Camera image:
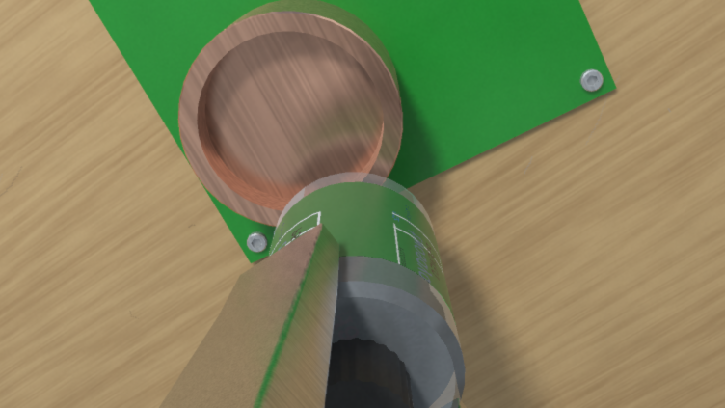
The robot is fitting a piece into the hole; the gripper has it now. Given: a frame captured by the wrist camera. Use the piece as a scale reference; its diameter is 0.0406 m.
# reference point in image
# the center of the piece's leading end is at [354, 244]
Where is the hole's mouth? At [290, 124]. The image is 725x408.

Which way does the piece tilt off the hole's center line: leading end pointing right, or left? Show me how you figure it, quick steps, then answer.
Leading end at [354, 244]
50 mm back along its center line: [354, 361]
If it were straight, that would be at [347, 354]
The difference has a component of 8.1 px right
At about 5.26 px/mm, that's 8.1 / 5.26 = 1.5 mm
Its rear end leans asin(1.5 / 50) = 2° that way, so its leading end points left
So: Left

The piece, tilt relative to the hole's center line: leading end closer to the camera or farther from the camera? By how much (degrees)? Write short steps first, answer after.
If it were straight, the piece would be seen about 24° from end-on
It's seen about 26° from end-on
Its rear end leans 26 - 24 = 2° farther from the camera, so its leading end points closer to the camera
So: 2° closer

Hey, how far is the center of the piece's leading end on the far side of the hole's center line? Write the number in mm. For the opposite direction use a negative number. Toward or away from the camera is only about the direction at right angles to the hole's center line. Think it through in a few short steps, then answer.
Leading end at [354, 244], hole at [290, 124]
Gap along the axis ≈ 0.9 mm
Pushed straight in, it lands at [354, 242]
Its miss has a component of 104.2 px farther from the camera
Scale that way ≈ 3.79 px/mm
Offset = 104.2 / 3.79 = 27.5 mm
So: 27.5

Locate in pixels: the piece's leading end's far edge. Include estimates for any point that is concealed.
[341, 306]

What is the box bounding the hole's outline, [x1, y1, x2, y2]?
[197, 31, 383, 211]

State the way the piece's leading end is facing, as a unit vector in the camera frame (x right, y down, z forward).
[-0.02, -0.32, 0.95]
